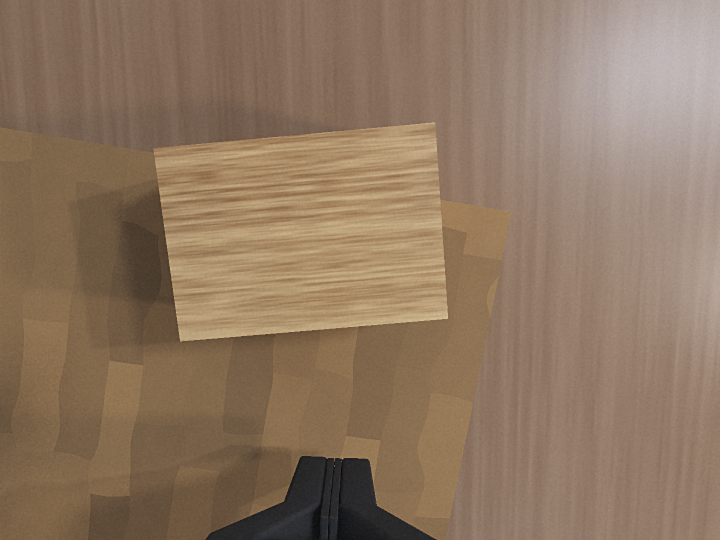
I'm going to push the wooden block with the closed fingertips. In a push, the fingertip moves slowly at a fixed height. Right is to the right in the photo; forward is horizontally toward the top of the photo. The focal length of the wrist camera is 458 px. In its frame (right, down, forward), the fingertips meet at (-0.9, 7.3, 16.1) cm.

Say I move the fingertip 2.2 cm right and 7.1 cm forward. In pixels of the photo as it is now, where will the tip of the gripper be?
(400, 278)

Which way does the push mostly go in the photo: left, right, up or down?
up

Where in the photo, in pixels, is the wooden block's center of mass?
(312, 232)

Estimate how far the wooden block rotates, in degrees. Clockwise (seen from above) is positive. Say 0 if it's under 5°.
-20
